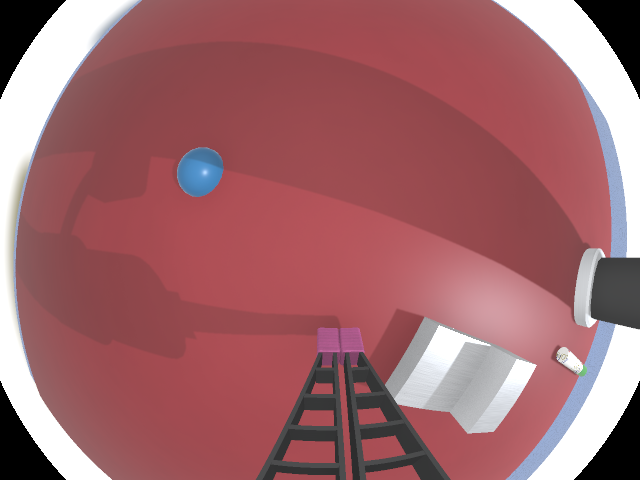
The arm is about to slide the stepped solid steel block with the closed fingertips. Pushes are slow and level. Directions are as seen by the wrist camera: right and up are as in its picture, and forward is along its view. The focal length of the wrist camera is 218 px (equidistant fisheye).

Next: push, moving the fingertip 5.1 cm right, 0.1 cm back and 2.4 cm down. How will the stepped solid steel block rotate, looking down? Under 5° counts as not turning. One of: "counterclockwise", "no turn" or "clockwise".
no turn

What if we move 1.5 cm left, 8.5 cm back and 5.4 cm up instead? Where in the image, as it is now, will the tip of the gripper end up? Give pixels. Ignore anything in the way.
[241, 145]
